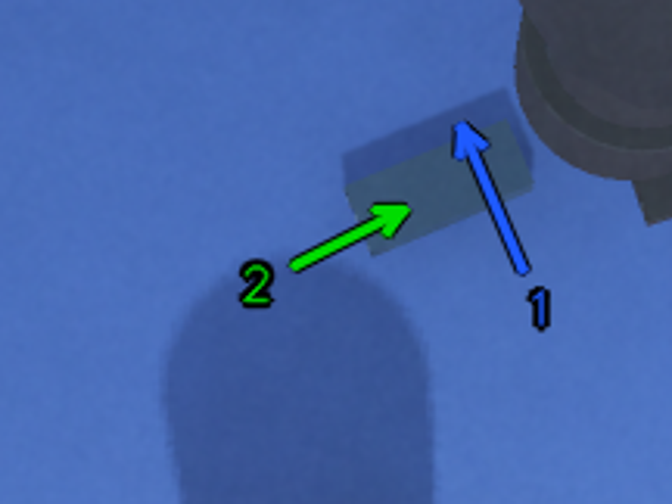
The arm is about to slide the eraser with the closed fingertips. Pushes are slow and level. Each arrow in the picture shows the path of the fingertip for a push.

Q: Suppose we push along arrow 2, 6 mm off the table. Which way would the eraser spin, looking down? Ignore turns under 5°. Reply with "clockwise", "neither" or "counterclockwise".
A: neither
